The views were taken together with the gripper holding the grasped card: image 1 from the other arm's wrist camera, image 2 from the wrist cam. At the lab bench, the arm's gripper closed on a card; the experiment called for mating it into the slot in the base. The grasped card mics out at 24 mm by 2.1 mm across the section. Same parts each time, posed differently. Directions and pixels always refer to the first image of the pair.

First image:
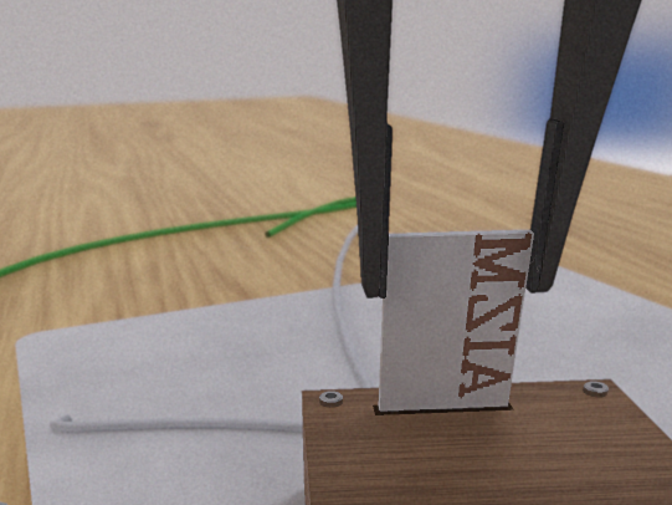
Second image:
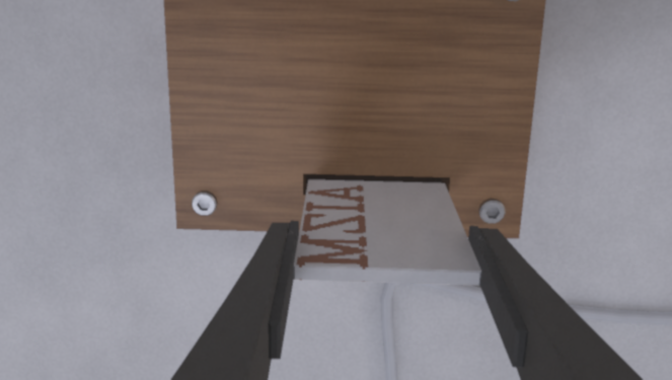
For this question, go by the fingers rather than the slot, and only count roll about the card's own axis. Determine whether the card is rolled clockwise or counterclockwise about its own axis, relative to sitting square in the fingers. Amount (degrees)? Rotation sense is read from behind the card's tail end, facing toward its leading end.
0°
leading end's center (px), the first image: (442, 406)
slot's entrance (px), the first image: (442, 407)
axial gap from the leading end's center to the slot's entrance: 0.2 mm

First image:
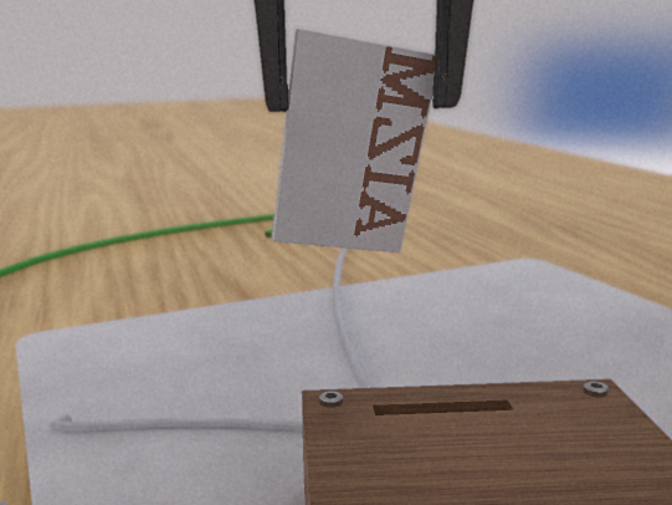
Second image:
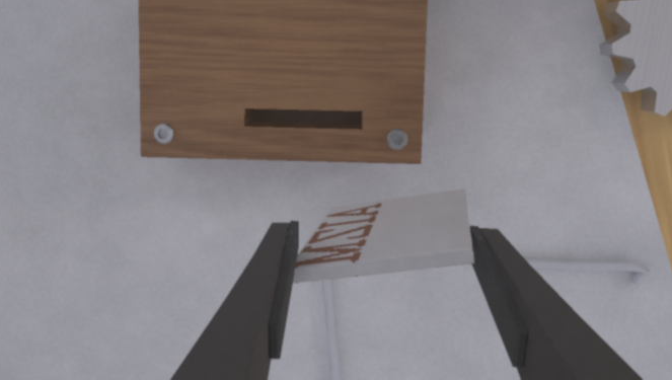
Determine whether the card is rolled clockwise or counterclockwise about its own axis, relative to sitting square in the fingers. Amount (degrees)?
12° counterclockwise
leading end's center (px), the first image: (337, 246)
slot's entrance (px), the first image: (442, 407)
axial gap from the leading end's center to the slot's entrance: 27.3 mm

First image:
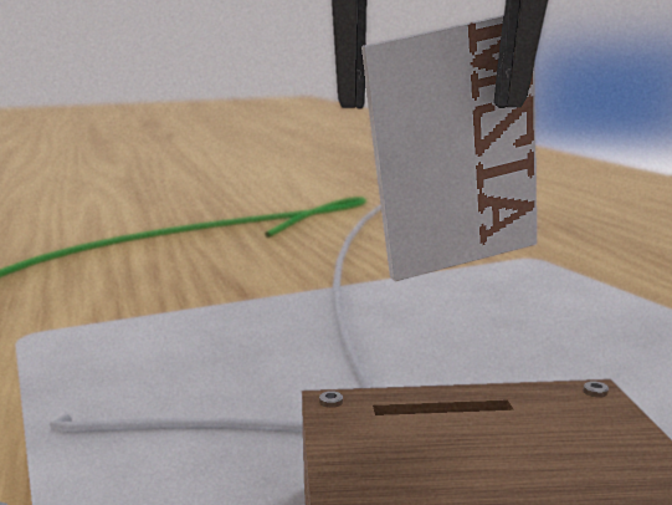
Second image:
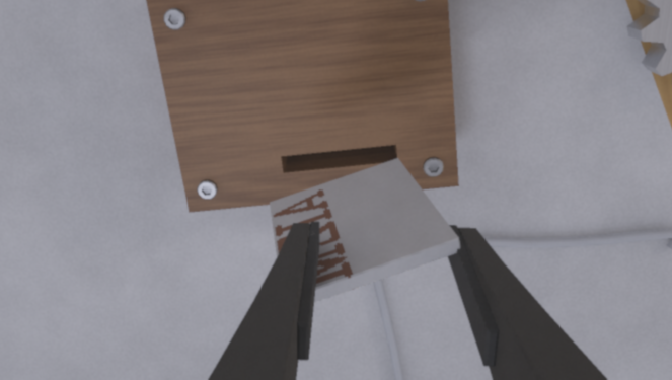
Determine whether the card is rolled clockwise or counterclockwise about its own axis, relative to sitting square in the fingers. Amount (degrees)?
18° counterclockwise
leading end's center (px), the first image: (464, 261)
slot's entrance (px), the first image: (442, 407)
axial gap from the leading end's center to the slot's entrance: 29.0 mm

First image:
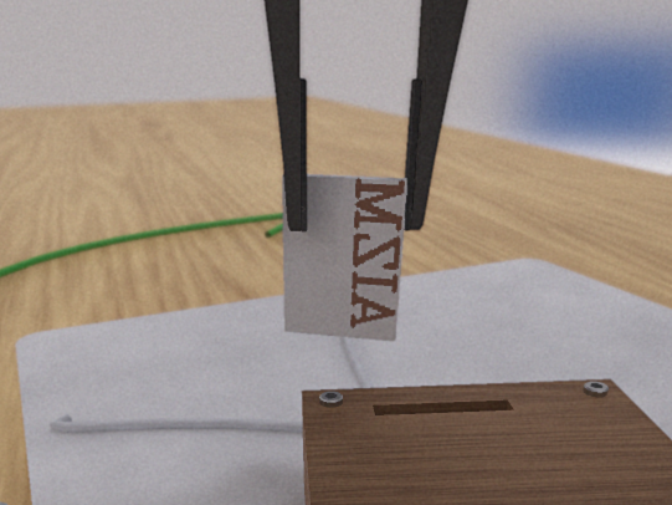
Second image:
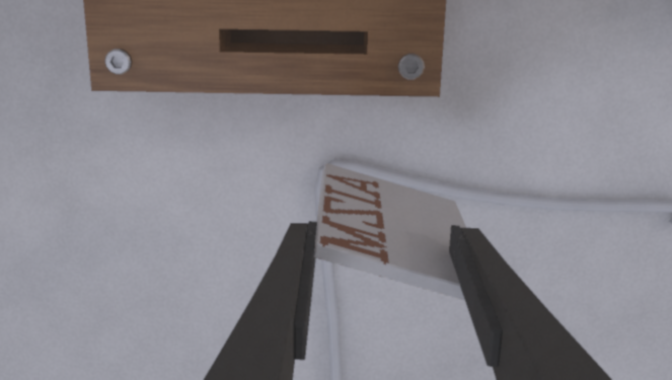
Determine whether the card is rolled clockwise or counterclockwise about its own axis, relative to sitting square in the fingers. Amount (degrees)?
16° clockwise
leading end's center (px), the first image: (339, 335)
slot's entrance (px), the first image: (442, 407)
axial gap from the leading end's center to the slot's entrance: 5.2 mm
